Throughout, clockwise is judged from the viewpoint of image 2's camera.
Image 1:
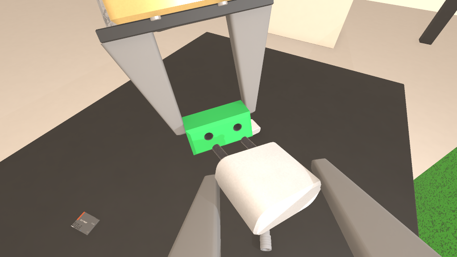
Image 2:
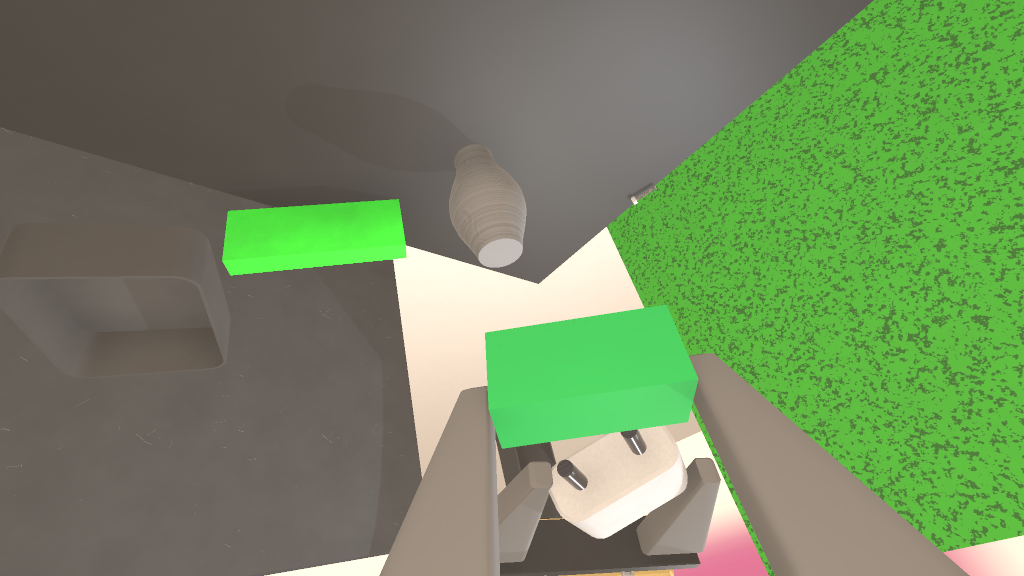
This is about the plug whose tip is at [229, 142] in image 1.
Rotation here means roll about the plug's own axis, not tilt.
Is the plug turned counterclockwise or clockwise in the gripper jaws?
Counterclockwise
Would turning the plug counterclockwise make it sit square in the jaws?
No
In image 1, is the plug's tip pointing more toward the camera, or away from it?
Away
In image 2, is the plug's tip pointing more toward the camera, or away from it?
Toward
